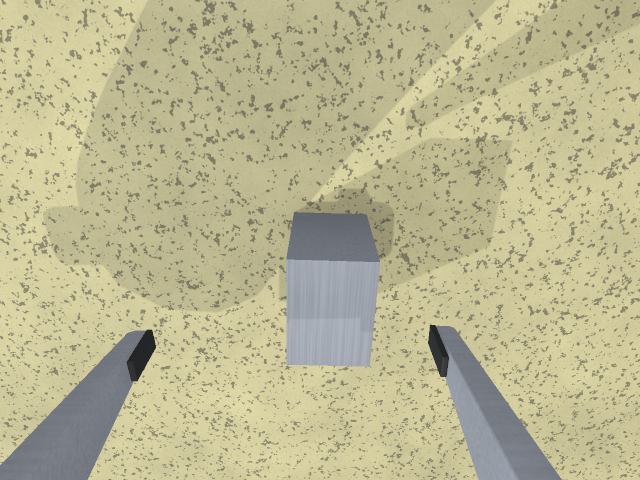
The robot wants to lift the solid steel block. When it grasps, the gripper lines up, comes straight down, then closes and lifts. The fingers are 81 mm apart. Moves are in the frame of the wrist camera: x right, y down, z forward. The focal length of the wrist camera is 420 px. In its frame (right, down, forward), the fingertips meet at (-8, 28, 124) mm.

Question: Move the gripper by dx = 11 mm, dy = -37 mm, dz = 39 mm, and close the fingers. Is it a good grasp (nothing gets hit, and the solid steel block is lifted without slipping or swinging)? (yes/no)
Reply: no
